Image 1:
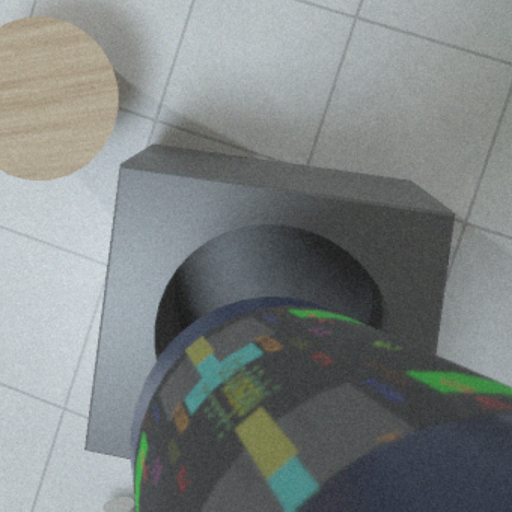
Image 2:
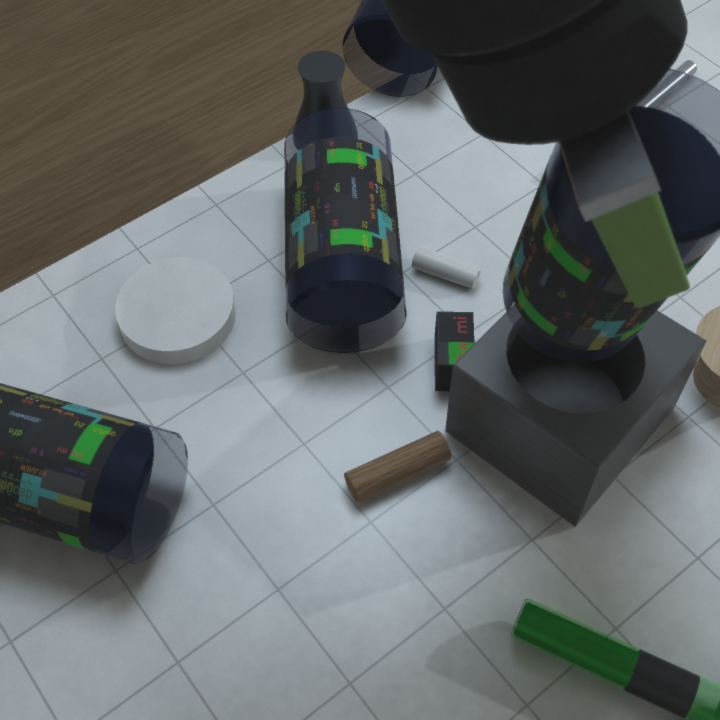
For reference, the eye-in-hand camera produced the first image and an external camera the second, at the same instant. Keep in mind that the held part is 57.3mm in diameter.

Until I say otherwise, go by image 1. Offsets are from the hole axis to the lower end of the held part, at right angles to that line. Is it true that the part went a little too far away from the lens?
Yes
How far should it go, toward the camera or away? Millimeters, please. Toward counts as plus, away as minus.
+7.5 mm
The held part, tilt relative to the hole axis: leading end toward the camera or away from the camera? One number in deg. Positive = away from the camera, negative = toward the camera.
10
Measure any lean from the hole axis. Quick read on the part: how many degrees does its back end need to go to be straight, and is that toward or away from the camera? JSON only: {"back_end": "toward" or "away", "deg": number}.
{"back_end": "away", "deg": 10}
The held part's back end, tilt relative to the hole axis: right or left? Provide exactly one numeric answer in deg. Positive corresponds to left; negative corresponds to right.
-13
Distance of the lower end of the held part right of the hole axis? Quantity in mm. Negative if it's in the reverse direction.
-0.2
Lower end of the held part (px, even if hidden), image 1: (272, 443)
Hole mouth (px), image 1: (272, 343)
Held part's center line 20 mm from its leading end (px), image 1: (298, 478)
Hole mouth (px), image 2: (575, 354)
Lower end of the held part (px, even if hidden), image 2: (573, 295)
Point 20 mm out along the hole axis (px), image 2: (583, 326)
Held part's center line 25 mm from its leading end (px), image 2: (588, 271)
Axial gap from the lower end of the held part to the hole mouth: 35.5 mm
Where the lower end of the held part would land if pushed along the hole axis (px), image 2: (559, 345)
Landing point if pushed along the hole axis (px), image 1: (271, 374)
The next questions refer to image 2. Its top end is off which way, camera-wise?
Toward the camera.
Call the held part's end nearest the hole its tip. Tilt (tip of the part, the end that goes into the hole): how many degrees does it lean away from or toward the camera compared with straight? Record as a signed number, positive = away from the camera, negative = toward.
15°
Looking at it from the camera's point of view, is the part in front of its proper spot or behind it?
behind
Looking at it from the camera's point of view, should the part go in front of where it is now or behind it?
front
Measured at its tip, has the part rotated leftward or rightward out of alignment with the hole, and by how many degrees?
Leftward, 7°
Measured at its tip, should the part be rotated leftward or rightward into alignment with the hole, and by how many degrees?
Rightward, 7°
